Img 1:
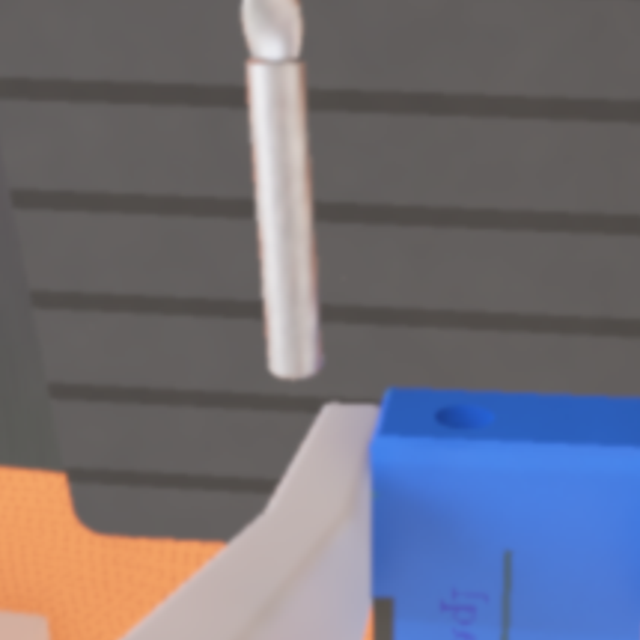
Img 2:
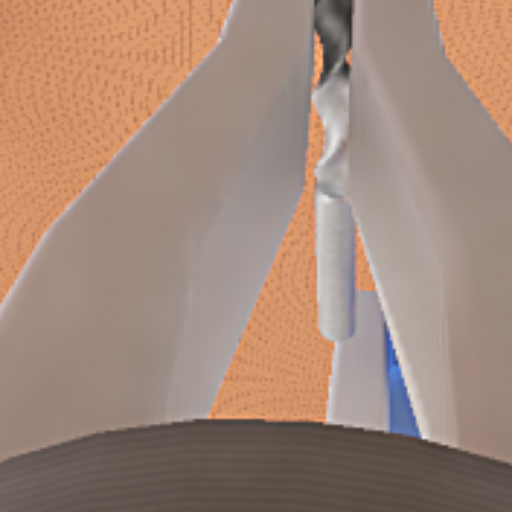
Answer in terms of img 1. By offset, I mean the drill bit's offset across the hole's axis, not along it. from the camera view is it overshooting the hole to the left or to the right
to the left
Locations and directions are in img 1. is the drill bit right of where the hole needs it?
no
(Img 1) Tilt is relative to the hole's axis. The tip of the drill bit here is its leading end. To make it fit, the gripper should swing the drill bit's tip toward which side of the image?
Left
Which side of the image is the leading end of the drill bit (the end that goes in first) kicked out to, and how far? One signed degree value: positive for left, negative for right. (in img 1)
-2°
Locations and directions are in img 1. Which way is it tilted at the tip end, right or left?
right
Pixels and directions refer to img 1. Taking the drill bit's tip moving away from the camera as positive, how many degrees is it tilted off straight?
-2°
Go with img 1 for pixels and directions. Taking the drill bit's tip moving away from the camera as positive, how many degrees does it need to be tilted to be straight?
2°
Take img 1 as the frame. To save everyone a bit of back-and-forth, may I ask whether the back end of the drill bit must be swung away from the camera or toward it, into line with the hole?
Toward
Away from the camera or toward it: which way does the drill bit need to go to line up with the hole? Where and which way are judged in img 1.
away
